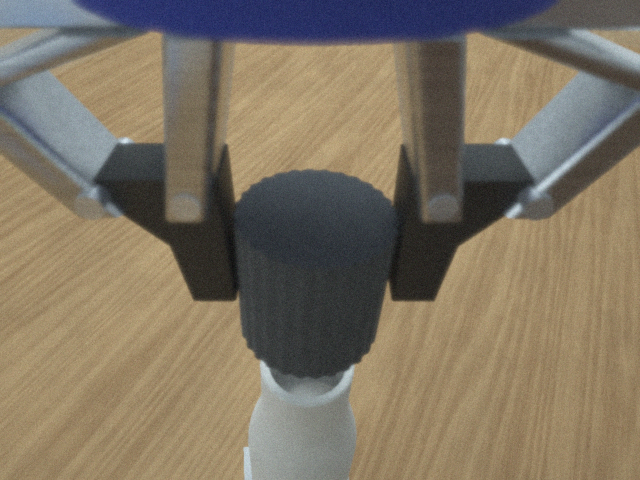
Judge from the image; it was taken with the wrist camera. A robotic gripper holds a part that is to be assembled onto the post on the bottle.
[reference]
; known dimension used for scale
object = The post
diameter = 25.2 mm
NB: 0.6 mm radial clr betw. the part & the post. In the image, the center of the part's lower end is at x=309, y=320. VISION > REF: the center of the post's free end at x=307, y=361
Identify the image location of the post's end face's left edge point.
x=262, y=358
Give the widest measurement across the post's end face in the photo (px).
91
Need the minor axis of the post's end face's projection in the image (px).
79
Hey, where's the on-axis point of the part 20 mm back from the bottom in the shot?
x=313, y=253
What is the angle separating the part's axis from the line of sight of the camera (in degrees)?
40
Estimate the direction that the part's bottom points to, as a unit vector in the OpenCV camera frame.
[-0.05, 0.77, 0.64]
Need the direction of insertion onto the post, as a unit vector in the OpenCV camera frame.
[-0.05, 0.73, 0.69]
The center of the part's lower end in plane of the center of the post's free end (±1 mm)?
no
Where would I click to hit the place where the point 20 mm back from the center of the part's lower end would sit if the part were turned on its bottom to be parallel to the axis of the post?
x=313, y=258
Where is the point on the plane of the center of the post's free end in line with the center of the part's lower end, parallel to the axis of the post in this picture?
x=305, y=376
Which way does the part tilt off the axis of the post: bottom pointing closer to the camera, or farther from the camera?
closer
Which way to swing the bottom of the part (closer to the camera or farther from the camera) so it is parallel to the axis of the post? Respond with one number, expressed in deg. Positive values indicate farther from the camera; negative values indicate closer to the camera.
4
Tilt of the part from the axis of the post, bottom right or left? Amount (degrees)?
0°
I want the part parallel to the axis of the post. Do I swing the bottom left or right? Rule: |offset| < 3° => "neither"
neither
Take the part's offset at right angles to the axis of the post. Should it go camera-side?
No.
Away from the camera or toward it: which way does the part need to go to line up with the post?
away
